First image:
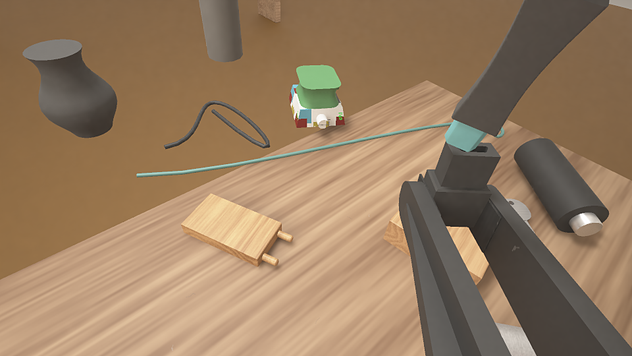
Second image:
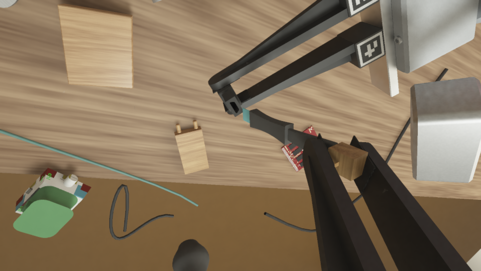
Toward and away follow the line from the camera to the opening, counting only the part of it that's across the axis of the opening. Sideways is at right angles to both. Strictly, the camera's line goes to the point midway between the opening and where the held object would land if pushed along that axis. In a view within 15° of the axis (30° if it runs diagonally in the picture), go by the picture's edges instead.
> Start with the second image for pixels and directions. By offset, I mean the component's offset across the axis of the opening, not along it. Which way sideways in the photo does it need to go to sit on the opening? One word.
left

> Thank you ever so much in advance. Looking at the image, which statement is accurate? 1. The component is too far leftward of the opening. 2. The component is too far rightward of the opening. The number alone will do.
2

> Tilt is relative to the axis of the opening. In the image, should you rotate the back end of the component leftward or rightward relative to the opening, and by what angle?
Leftward, 19.8°

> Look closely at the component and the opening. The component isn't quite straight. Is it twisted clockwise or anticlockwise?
clockwise

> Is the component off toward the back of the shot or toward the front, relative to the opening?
Toward the back
